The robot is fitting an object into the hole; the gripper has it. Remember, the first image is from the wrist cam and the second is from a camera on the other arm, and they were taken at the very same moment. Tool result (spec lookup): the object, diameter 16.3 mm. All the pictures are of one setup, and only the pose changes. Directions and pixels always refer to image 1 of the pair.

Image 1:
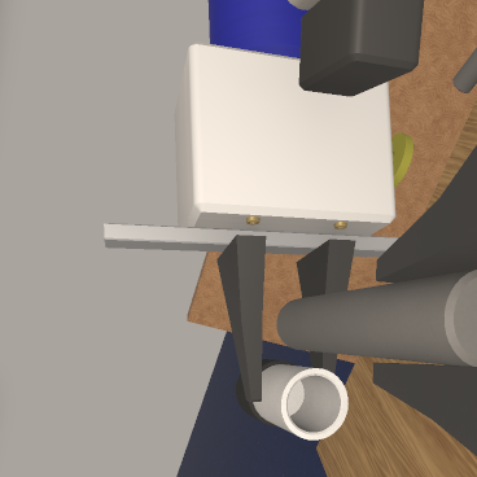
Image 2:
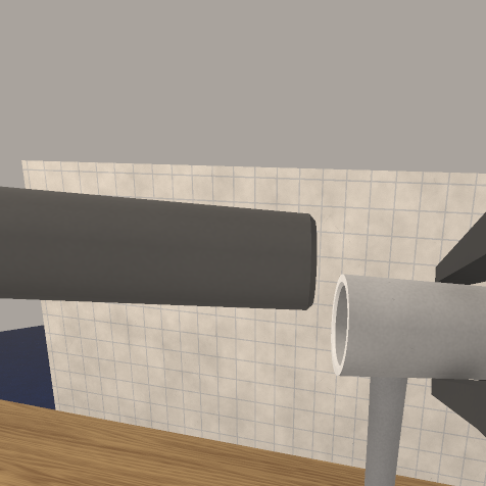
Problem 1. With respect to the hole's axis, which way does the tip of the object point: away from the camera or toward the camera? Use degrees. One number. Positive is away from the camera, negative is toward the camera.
-1
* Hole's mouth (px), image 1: (315, 404)
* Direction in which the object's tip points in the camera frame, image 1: [-0.33, -0.03, 0.94]
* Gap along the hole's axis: 9.6 mm

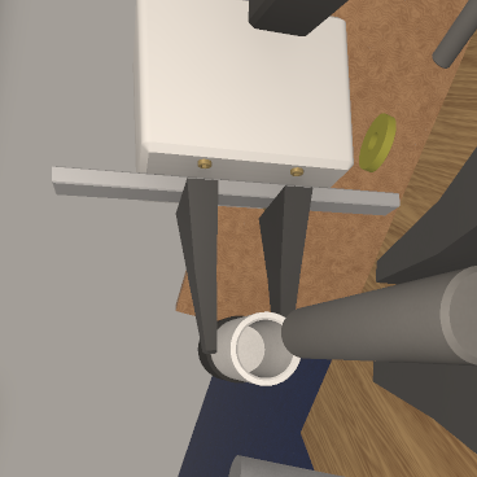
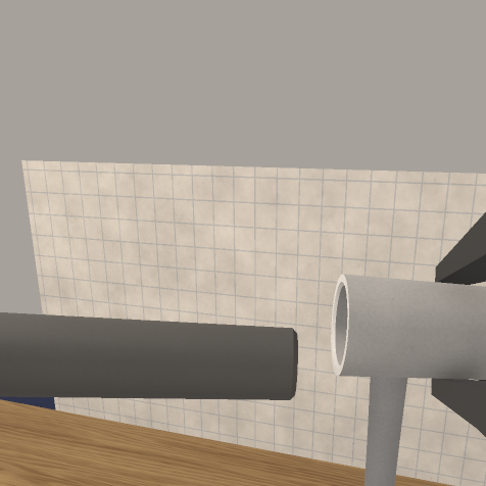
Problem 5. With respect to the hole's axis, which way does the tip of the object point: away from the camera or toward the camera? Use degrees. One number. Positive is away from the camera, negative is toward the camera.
0
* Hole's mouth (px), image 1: (266, 348)
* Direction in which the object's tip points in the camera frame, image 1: [-0.31, 0.00, 0.95]
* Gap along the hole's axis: 10.5 mm
